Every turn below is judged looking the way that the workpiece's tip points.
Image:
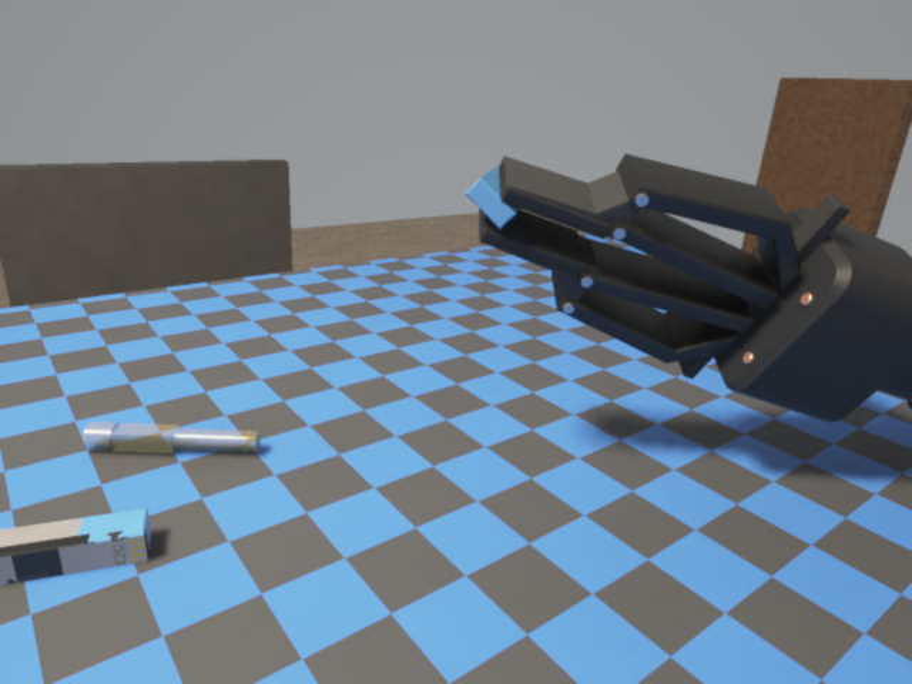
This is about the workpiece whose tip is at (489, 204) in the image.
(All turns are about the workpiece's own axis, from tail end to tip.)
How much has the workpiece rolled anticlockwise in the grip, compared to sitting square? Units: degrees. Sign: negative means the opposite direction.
+16
